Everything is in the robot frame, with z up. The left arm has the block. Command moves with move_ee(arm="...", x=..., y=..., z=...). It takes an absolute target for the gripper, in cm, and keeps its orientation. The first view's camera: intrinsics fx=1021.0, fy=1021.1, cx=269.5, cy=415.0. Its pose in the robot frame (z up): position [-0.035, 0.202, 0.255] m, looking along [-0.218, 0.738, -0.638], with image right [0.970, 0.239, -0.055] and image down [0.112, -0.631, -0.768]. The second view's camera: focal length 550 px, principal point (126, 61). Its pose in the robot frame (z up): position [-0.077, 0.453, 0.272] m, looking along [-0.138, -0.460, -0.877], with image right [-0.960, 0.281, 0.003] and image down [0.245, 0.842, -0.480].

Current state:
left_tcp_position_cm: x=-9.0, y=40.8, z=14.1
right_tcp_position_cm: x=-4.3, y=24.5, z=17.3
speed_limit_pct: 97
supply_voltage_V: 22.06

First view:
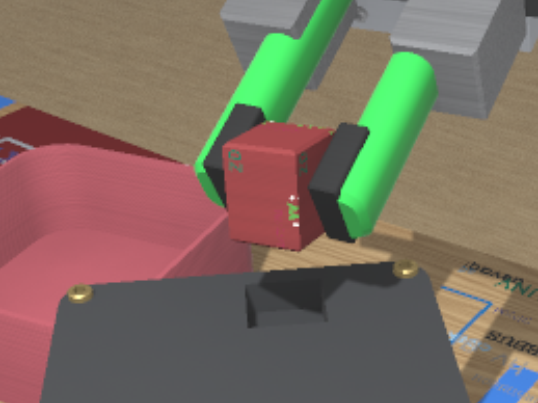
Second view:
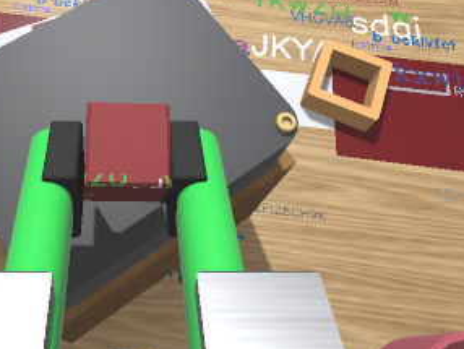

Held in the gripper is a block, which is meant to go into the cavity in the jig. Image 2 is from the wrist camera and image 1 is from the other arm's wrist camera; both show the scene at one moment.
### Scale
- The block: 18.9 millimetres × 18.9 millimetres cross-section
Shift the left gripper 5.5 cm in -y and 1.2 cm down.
move_ee(arm="left", x=-9.0, y=35.3, z=12.9)
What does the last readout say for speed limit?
97%
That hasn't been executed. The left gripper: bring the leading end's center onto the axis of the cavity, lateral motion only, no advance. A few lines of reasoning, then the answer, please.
Now at x=-9.0, y=40.8, z=14.1
Move by x=-0.1, y=0.1, z=0.0
x: -9.0 - 0.1 = -9.1
y: 40.8 + 0.1 = 40.9
z: 14.1 + 0.0 = 14.1
Answer: move_ee(arm="left", x=-9.1, y=40.9, z=14.1)
